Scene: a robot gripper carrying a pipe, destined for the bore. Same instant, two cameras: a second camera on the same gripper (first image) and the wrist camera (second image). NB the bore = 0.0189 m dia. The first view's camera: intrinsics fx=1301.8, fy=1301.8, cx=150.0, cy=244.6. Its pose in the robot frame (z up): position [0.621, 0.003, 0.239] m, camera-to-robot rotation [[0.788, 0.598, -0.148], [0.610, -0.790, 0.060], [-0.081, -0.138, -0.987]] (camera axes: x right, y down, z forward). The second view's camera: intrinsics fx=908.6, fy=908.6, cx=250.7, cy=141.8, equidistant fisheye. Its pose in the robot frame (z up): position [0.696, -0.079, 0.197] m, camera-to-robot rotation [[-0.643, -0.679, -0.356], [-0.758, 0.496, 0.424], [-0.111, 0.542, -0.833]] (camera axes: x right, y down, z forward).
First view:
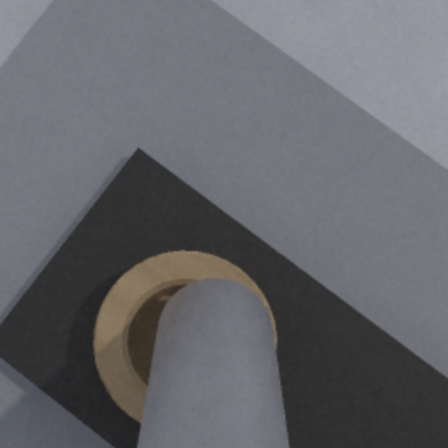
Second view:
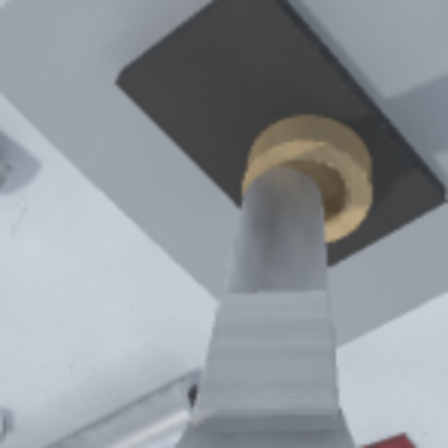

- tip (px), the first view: [215, 334]
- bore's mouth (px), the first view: [184, 341]
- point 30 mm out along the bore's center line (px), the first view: [172, 327]
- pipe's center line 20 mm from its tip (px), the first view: [214, 373]
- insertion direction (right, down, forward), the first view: [0.08, 0.14, 0.99]
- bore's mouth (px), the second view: [306, 195]
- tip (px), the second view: [282, 206]
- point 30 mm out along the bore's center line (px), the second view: [297, 280]
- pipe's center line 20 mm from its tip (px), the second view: [280, 234]
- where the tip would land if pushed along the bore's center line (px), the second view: [284, 193]
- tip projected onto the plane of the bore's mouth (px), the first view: [216, 336]
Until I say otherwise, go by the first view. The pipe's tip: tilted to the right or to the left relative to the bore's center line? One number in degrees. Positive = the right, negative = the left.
-1
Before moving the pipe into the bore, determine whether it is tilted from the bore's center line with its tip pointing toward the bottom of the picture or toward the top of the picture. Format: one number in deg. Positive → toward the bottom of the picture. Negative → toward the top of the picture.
-21
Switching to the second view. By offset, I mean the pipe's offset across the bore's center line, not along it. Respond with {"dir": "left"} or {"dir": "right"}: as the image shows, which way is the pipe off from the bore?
{"dir": "left"}
